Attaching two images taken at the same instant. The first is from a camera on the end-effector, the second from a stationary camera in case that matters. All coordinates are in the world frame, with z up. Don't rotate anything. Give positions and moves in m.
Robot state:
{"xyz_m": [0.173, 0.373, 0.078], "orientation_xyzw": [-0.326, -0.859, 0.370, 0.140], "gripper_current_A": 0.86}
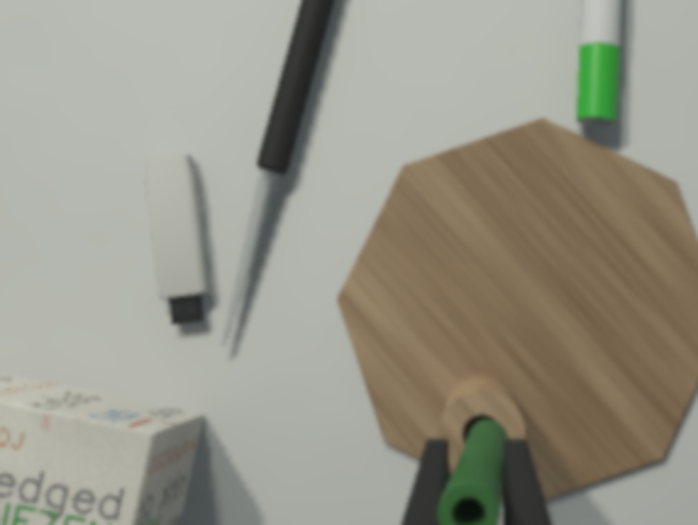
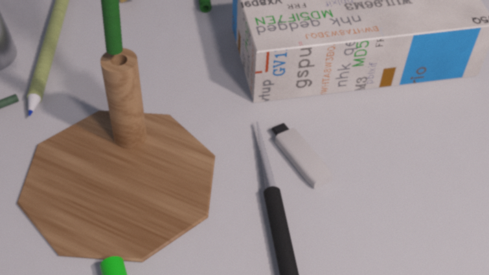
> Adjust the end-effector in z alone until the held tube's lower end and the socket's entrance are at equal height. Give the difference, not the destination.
[0.000, 0.000, -0.006]
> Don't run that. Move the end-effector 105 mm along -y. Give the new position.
[0.173, 0.268, 0.078]
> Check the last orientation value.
[-0.326, -0.859, 0.370, 0.140]
